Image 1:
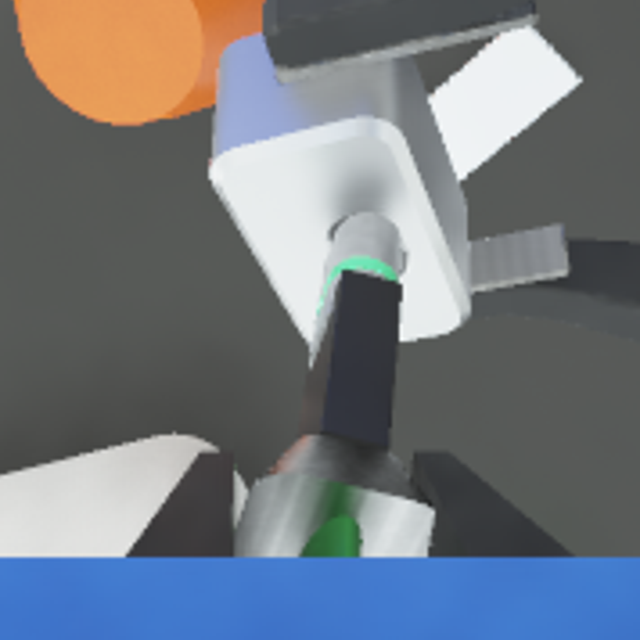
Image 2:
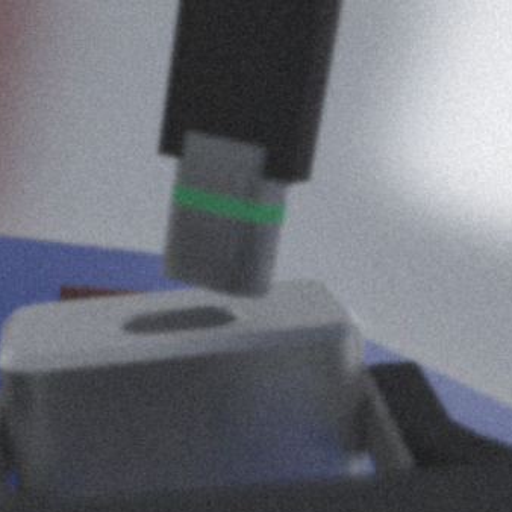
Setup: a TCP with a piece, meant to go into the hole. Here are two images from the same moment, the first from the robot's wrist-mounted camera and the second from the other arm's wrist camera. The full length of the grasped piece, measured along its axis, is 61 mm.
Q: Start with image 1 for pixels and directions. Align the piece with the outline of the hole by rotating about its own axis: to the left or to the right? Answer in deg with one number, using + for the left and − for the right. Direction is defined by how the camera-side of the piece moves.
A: 33
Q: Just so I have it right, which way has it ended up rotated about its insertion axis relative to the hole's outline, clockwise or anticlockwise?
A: Clockwise
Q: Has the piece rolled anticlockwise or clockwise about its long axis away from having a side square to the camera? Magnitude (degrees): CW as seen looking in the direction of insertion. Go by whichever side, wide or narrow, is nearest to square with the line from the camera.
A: 11° clockwise
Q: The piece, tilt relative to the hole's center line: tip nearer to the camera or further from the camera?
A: Further
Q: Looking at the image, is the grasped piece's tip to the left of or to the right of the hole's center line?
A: Left
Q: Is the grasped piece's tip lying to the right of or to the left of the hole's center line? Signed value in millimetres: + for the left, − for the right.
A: 0.8
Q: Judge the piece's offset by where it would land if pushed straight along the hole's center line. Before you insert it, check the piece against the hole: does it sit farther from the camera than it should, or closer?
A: Closer
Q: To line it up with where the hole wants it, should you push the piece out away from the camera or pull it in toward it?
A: Push out
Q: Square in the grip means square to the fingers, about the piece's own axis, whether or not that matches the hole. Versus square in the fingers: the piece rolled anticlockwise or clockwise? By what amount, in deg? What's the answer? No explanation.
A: 12° clockwise
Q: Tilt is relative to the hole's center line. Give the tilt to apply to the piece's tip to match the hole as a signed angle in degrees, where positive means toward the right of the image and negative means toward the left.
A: -4°
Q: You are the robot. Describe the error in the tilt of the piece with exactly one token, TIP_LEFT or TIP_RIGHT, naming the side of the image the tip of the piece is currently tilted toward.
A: TIP_RIGHT
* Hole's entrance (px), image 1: (369, 252)
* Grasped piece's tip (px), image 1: (362, 255)
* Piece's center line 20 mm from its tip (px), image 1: (347, 378)
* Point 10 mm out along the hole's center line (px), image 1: (368, 322)
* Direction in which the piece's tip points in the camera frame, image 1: [0.13, -0.75, 0.65]
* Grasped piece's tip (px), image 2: (214, 283)
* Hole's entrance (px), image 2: (179, 319)
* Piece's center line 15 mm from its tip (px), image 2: (237, 143)
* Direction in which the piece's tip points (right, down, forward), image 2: [-0.17, 0.94, 0.30]
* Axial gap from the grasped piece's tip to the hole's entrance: 3.7 mm
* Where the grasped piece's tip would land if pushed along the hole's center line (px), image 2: (217, 317)
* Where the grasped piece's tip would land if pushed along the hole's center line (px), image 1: (362, 229)
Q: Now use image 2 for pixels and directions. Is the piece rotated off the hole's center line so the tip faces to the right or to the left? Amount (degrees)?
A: 13° left
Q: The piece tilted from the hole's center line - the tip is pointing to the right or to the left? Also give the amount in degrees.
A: 13° left
